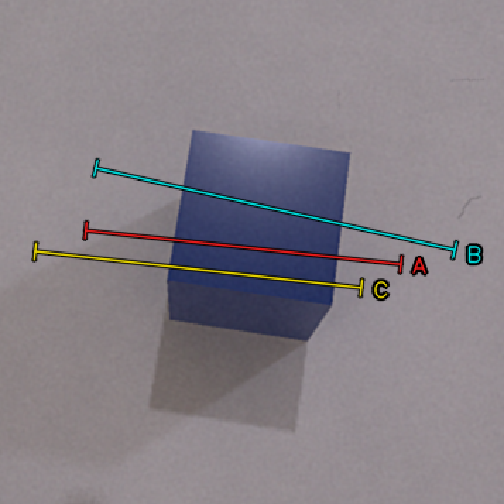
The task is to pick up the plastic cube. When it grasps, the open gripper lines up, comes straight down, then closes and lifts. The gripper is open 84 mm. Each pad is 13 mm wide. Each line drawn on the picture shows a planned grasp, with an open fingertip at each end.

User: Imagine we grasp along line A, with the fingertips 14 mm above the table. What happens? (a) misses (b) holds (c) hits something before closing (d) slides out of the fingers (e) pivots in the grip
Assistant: b
